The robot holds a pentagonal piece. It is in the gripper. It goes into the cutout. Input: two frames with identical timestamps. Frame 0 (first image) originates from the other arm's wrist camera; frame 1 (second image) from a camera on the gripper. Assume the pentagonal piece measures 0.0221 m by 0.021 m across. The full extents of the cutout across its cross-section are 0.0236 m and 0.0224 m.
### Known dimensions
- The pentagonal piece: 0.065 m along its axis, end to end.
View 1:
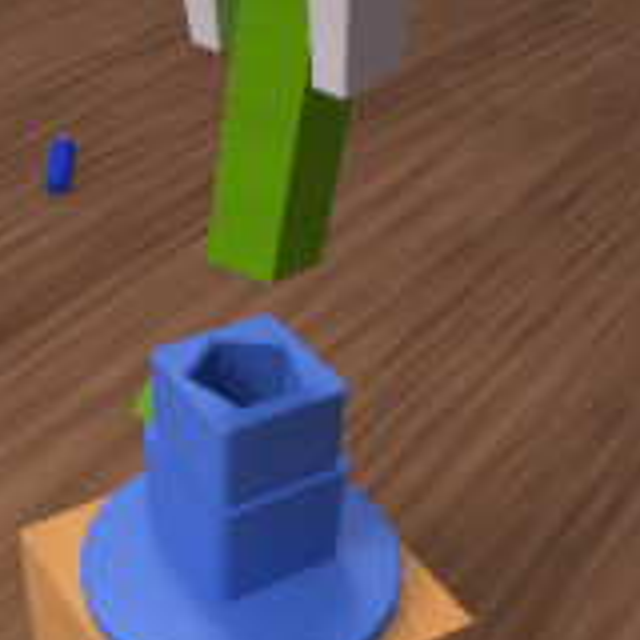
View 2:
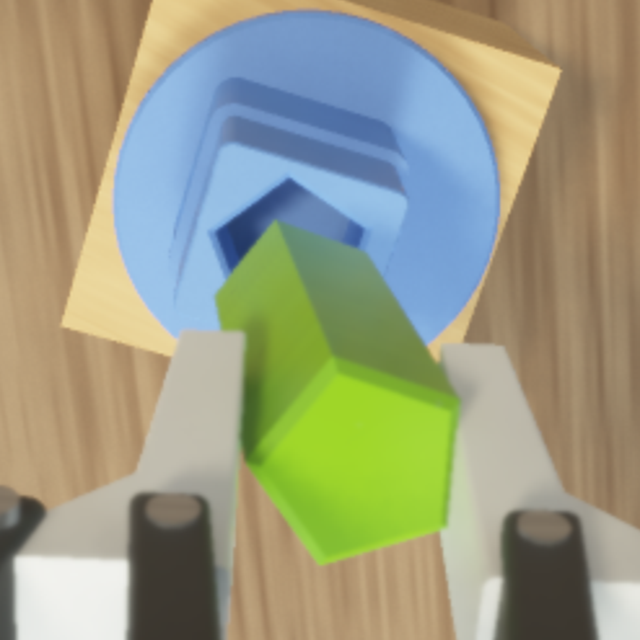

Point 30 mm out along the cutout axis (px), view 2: (295, 316)
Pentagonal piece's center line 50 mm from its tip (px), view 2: (343, 416)
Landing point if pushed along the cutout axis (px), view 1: (254, 364)
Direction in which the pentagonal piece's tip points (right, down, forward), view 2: [-0.13, -0.25, 0.96]

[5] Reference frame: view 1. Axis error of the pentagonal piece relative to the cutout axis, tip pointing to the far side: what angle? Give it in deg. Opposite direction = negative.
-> 1

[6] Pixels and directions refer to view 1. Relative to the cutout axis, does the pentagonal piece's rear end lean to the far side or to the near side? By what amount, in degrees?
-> Near side, 1 degree

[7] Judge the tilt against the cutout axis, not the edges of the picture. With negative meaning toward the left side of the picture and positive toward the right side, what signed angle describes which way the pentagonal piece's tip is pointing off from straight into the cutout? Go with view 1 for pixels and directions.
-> -5°
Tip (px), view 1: (259, 256)
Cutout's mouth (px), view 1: (248, 367)

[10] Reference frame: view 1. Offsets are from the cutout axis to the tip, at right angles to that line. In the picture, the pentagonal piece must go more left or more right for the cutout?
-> More left

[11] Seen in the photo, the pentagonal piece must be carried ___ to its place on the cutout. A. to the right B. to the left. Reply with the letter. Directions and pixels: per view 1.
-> B
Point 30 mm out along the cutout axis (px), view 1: (253, 243)

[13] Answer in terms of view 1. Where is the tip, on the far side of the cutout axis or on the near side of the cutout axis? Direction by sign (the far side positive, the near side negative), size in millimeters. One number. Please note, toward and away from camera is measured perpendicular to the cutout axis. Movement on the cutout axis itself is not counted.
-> 1.3

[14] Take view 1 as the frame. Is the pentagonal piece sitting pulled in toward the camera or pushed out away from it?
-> Pushed out away from the camera, 1.3 mm.

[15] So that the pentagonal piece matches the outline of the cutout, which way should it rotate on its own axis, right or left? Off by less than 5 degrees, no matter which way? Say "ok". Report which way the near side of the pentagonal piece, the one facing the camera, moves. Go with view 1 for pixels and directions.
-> Left

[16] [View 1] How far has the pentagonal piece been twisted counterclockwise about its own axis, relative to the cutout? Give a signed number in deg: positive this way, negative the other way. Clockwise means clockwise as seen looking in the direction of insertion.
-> 14
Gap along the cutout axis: 26.4 mm
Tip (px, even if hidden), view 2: (296, 295)
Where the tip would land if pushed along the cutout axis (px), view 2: (291, 243)
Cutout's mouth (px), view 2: (290, 255)

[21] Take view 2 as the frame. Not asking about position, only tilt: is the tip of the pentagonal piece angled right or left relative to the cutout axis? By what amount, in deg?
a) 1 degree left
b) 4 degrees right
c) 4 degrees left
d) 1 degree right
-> c
